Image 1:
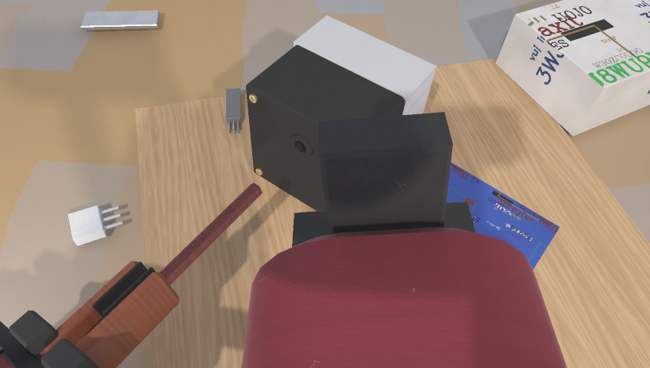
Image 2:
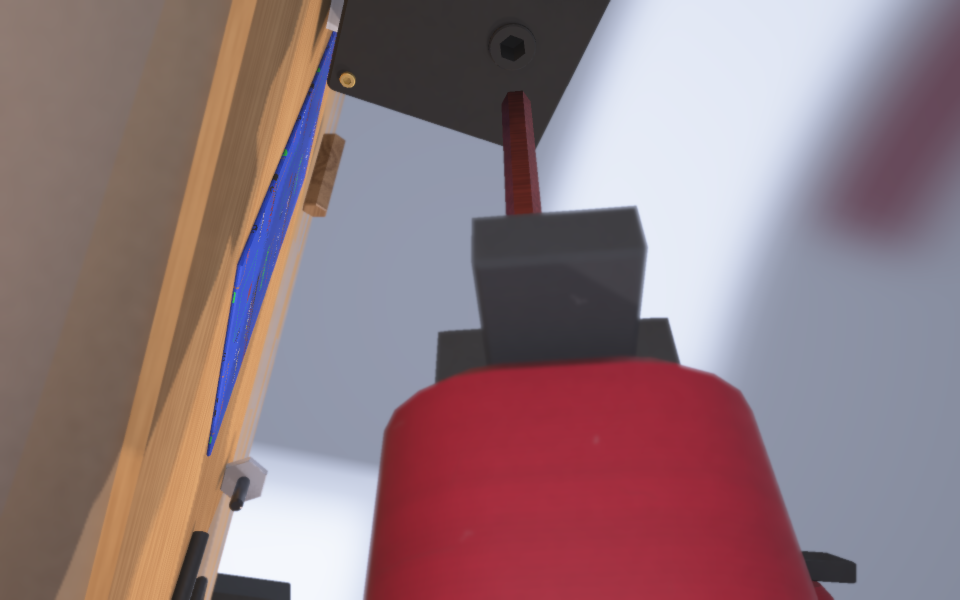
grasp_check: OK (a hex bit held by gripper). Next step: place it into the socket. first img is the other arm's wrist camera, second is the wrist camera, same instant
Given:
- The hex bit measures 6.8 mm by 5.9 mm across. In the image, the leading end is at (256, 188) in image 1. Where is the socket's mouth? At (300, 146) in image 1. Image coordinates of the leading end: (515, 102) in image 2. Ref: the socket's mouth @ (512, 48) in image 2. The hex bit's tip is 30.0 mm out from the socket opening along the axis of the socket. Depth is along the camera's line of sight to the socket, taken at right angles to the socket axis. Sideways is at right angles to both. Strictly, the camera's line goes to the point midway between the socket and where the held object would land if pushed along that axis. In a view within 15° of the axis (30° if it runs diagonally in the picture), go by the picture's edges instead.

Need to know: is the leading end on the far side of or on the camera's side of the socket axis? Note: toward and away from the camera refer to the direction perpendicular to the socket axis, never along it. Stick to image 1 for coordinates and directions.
Far side
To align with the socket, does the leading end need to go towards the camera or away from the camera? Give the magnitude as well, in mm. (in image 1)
Towards, 0.8 mm
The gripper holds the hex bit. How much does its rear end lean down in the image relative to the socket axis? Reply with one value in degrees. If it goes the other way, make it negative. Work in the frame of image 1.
0
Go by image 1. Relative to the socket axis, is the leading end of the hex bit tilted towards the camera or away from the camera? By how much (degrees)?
0 deg
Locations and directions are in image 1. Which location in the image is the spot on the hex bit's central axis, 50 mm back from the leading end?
(170, 272)
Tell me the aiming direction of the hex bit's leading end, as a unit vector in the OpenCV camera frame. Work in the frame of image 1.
[0.57, -0.63, 0.52]
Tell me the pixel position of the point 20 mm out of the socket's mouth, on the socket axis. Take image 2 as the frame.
(515, 84)
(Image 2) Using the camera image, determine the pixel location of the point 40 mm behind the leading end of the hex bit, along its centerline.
(523, 207)
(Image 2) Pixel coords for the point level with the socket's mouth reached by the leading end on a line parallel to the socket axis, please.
(511, 45)
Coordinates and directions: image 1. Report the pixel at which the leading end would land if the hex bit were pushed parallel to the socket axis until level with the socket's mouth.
(299, 146)
